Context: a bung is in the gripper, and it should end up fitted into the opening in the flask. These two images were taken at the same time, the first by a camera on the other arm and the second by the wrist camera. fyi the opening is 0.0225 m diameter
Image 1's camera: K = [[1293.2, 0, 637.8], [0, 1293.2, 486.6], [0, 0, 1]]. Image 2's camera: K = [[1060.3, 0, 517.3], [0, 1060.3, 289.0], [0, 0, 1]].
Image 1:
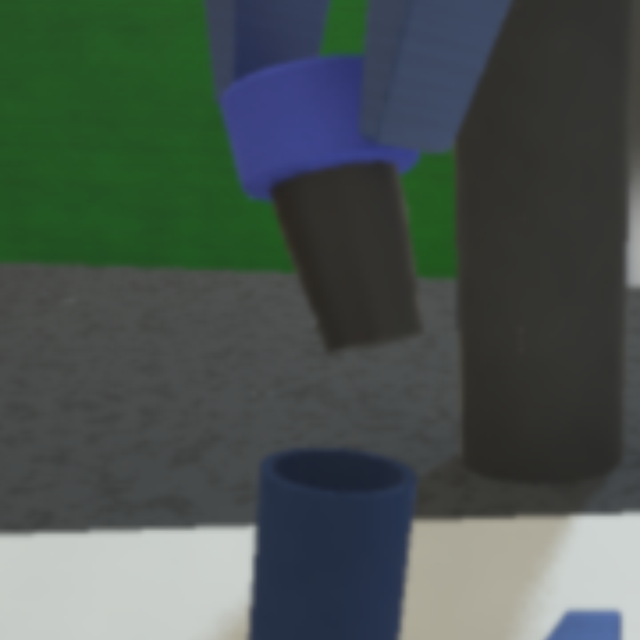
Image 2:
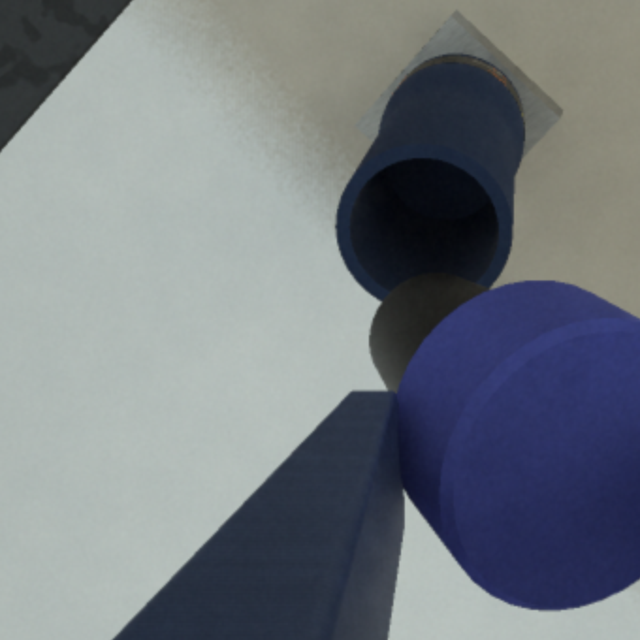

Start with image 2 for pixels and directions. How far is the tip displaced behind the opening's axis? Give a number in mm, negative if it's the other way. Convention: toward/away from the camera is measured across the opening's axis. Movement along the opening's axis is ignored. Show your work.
Image 2: tip at (431, 334), opening at (424, 231)
Image 1: tip at (375, 343), opening at (339, 470)
Let g be the gap along the axis, d the offset away from image 2's camera, and s the offset to the right in image 2
s ≈ 4.5 mm
In image 2 it looks 13.0 mm out along the axis: 0.3 g + 0.95 d - 0.04 s = 13.0
In image 1 it looks 22.6 mm out along the axis: 0.95 g + 0.14 d + 0.28 s = 22.6
Solving: g = 21.4 mm, d = 7.1 mm
=> 7.1

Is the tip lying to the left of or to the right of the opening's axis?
Right

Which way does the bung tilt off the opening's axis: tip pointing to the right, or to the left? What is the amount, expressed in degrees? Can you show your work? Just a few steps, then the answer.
Tip at (431, 334)
30 mm back along its center line: (524, 415)
If it were straight, that would be at (408, 441)
The difference has a component of 106.5 px to the right
At about 9.2 px/mm, that's 106.5 / 9.2 = 11.6 mm
Its tail end leans asin(11.6 / 30) = 23° that way, so its tip points to the left
=> Left, 23°

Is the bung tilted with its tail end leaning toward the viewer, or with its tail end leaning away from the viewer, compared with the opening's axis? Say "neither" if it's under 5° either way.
Toward
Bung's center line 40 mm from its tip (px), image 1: (317, 115)
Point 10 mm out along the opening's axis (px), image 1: (344, 415)
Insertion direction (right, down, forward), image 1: [-0.15, 0.94, 0.30]
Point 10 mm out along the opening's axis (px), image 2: (418, 251)
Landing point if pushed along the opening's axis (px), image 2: (442, 281)
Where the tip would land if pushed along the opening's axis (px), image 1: (364, 460)

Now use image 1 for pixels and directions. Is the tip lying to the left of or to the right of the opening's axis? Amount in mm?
Right, 4.1 mm

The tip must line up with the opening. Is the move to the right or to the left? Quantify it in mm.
Left, 4.1 mm

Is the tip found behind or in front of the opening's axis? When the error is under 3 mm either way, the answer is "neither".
Behind

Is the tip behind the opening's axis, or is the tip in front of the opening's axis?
Behind
